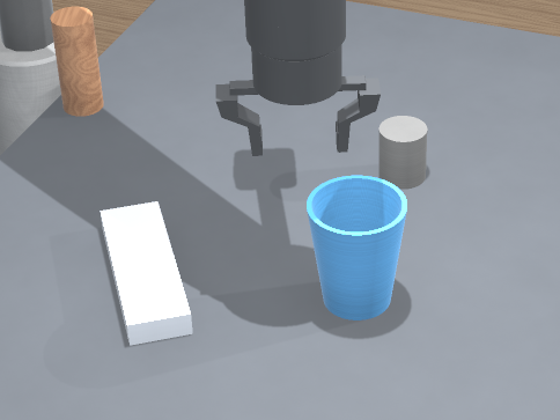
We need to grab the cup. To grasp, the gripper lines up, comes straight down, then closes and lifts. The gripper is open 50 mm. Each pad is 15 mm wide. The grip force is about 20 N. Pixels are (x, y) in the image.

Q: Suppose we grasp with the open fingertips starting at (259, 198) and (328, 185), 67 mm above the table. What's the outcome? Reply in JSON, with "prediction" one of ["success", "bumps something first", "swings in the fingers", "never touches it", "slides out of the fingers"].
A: {"prediction": "never touches it"}
